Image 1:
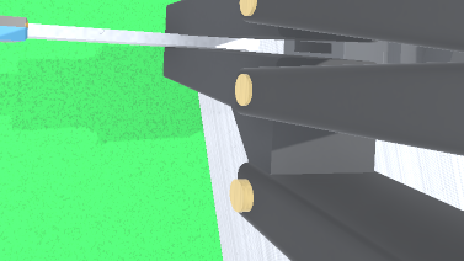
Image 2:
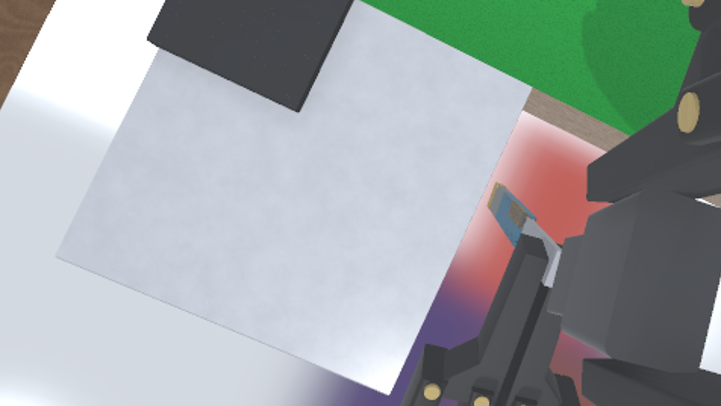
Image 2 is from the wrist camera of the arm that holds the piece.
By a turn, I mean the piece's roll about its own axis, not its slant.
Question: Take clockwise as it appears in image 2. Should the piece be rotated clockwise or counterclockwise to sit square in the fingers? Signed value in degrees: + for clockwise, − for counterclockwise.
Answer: -13
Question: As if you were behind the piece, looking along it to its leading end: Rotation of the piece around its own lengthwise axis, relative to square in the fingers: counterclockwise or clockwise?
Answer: clockwise
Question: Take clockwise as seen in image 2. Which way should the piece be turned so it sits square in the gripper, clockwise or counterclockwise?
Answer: counterclockwise
